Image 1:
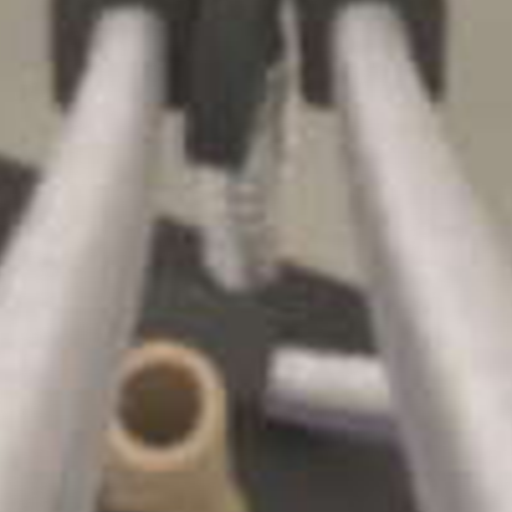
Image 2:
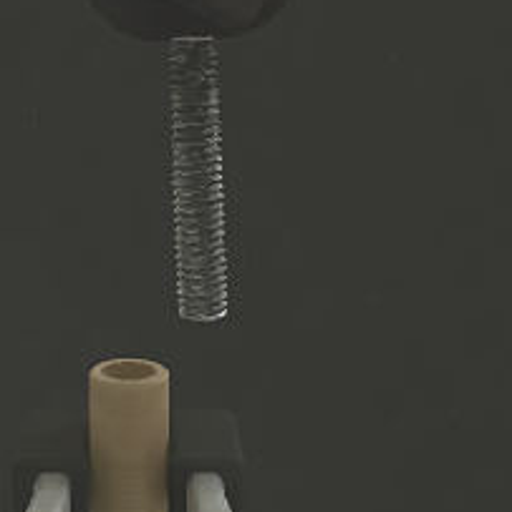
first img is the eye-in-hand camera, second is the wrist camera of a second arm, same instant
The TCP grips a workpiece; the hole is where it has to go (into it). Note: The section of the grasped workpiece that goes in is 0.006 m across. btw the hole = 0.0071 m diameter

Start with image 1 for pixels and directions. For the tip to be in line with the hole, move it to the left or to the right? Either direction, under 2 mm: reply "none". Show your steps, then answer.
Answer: Tip at (245, 255), hole at (160, 403)
Gap along the axis ≈ 8.9 mm
Pushed straight in, it lands at (246, 307)
Its miss has a component of 91.3 px to the right
Scale that way ≈ 12.47 px/mm
Offset = 91.3 / 12.47 = 7.3 mm
=> Left
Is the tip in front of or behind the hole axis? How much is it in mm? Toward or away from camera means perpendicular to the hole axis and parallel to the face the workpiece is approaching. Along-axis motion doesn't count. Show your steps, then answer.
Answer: Image 1: tip at (245, 255), hole at (160, 403)
Image 2: tip at (202, 314), hole at (128, 370)
Let g be the gap along the axis, d the offset away from image 1's camera, and s the offset to the right in image 1
s ≈ 7.3 mm
In image 1 it looks 9.9 mm out along the axis: 0.4 g + 0.92 d - 0.05 s = 9.9
In image 2 it looks 6.7 mm out along the axis: 0.94 g + 0.09 d - 0.32 s = 6.7
Solving: g = 8.9 mm, d = 7.3 mm
=> 7.3 mm behind
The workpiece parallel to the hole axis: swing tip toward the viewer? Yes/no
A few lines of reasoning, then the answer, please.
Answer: Tip at (245, 255)
30 mm back along its center line: (248, 70)
If it were straight, that would be at (240, 48)
The difference has a component of 21.2 px toward the viewer
At about 12.85 px/mm, that's 21.2 / 12.85 = 1.6 mm
Its back end leans asin(1.6 / 30) = 3° that way, so its tip points away from the viewer
=> Yes
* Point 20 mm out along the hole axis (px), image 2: (128, 216)
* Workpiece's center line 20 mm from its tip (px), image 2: (196, 152)
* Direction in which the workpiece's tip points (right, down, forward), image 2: [0.05, 0.98, 0.17]
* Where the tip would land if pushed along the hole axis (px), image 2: (202, 384)
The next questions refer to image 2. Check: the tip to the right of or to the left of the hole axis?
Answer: Right
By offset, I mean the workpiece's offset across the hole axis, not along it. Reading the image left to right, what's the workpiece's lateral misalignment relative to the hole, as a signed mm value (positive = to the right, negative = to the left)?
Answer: +9.1 mm
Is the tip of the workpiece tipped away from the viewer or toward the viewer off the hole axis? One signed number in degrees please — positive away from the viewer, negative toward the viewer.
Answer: 2
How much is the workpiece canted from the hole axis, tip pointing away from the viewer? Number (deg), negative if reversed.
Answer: 2
